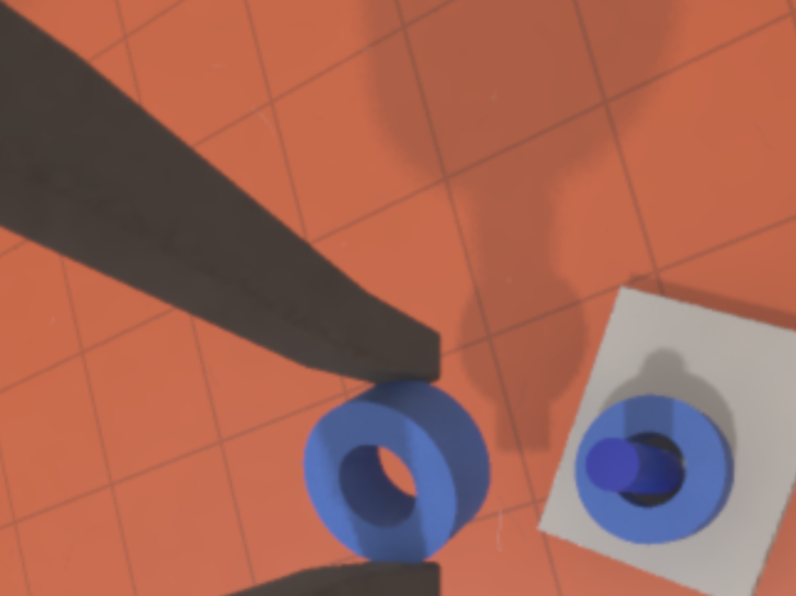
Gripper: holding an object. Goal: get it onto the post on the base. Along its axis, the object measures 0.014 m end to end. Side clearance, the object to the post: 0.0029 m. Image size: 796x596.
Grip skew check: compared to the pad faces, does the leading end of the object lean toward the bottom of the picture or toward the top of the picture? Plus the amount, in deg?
Up, 23 degrees
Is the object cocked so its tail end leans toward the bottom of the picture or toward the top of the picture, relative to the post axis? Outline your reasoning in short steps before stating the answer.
Leading end at (415, 458)
10 mm back along its center line: (387, 478)
If it were straight, that would be at (390, 455)
The difference has a component of 23.7 px toward the bottom of the picture
At about 5.9 px/mm, that's 23.7 / 5.9 = 4.0 mm
Its tail end leans asin(4.0 / 10) = 24° that way, so its leading end points toward the top of the picture
Final answer: Down
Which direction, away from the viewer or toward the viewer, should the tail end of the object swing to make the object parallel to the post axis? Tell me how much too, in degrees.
Toward, 3 degrees
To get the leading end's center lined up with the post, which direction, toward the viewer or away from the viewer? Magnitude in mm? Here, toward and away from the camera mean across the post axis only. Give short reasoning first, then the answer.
Leading end at (415, 458), post at (611, 464)
Gap along the axis ≈ 8.3 mm
Pushed straight on, it lands at (435, 460)
Its miss has a component of 175.4 px away from the viewer
Scale that way ≈ 5.3 px/mm
Offset = 175.4 / 5.3 = 33.1 mm
Final answer: Toward, 33.1 mm
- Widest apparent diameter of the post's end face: 55 px
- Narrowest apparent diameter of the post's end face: 53 px
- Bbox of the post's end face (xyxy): [585, 437, 638, 491]
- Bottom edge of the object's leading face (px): (422, 532)
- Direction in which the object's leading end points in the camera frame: [0.48, -0.39, 0.78]
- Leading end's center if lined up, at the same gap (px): (599, 462)
